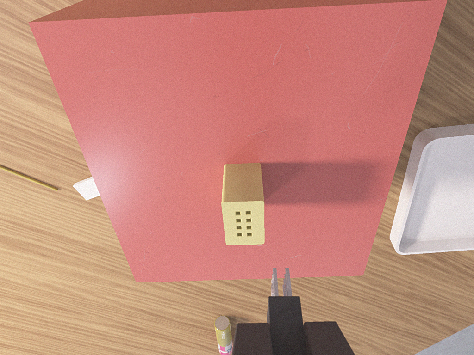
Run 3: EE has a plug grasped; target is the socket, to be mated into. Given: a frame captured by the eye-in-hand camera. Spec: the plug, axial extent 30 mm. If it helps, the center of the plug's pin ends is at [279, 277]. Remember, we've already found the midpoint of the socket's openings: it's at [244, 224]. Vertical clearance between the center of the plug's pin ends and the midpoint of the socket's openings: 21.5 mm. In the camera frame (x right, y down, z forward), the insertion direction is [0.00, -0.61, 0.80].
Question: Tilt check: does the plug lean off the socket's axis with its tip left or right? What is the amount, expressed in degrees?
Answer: Right, 1°
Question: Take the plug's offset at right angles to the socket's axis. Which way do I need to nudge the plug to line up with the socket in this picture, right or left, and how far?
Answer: Left, 10 mm
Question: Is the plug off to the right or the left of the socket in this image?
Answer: The right
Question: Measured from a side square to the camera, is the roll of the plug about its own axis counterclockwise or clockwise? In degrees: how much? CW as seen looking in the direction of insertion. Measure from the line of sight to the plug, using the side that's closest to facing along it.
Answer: Clockwise, 6°
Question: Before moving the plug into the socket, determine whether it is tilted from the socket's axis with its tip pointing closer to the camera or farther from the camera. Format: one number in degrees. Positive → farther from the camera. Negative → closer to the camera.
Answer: -9
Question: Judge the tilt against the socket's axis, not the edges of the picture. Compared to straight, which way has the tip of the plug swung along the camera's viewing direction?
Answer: Toward the camera
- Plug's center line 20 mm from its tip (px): [285, 352]
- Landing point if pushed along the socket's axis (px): [273, 224]
